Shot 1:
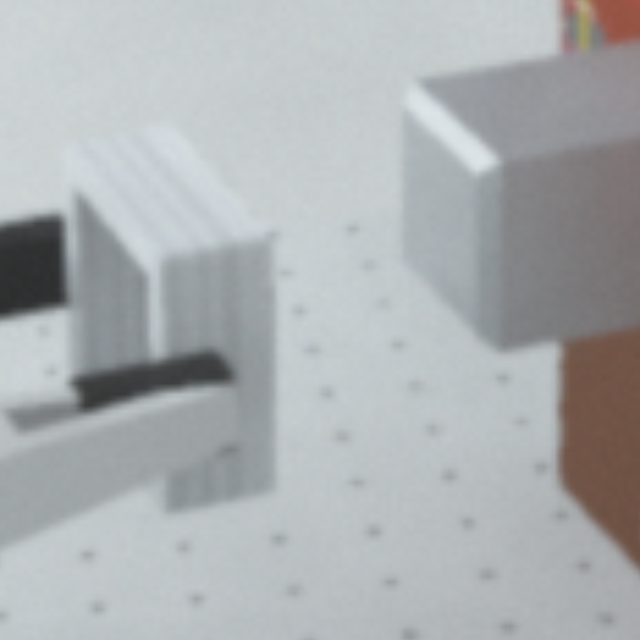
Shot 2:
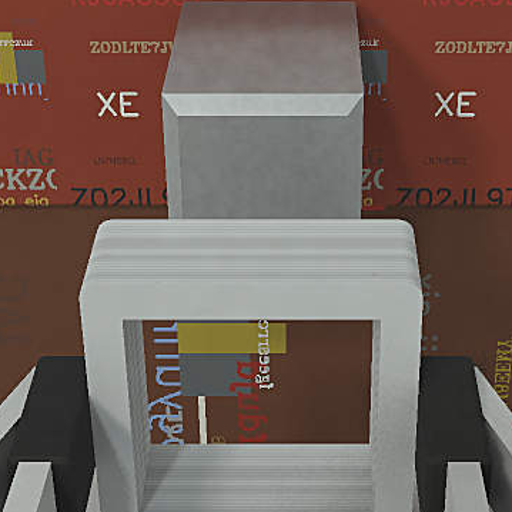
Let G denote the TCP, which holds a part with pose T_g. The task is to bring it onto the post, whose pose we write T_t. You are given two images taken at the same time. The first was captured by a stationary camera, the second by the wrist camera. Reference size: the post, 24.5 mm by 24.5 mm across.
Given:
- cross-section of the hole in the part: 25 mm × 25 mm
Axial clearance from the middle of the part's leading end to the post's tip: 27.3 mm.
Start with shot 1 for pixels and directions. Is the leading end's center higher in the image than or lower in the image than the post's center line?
lower
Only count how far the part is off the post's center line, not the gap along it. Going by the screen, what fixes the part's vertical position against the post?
Bring it higher
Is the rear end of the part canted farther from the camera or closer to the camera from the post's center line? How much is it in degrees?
0°
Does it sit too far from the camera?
Yes.
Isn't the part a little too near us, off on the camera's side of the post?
No
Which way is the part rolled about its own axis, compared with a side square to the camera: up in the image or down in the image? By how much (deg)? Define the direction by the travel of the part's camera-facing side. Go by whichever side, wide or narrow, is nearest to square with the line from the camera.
29° down
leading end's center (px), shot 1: x=223, y=305
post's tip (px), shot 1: x=439, y=218
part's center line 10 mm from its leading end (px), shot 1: x=141, y=320
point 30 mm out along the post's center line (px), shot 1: x=199, y=263
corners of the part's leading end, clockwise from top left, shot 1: x=169, y=120, x=274, y=235, x=278, y=497, x=176, y=368
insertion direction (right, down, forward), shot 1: [0.94, -0.15, 0.31]
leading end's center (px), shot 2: x=258, y=352
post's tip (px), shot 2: x=263, y=192
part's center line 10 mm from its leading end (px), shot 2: x=255, y=405
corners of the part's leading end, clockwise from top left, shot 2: x=96, y=218, x=414, y=218, x=402, y=471, x=118, y=471
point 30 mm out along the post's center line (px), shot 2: x=256, y=319
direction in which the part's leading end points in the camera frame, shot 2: [0.00, -0.51, 0.86]
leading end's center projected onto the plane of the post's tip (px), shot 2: x=264, y=233
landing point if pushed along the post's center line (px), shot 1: x=439, y=263
